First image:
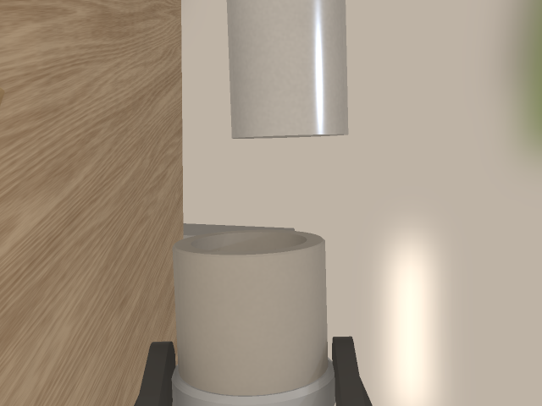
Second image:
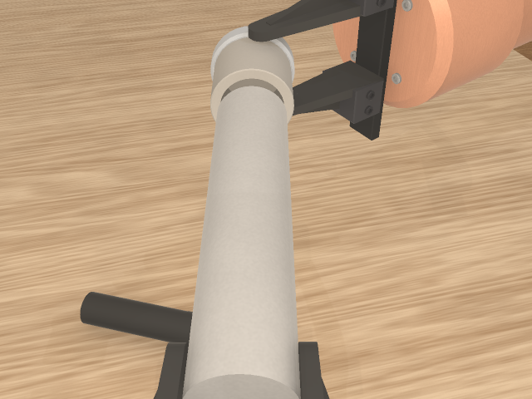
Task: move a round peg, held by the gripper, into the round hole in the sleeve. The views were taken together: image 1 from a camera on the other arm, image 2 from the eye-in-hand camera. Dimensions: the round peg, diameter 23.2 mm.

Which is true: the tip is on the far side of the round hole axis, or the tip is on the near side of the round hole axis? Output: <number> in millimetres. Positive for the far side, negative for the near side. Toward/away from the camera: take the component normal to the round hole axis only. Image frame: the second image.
-9
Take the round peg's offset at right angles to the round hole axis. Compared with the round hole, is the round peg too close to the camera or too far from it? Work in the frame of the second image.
Too close
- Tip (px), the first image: [289, 136]
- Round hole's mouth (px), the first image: [249, 240]
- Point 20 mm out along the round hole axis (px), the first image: [245, 142]
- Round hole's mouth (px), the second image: [252, 107]
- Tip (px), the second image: [252, 117]
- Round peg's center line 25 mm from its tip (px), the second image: [250, 162]
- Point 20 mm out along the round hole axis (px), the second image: [251, 138]
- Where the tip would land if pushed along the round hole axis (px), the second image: [252, 85]
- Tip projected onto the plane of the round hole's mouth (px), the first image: [292, 239]
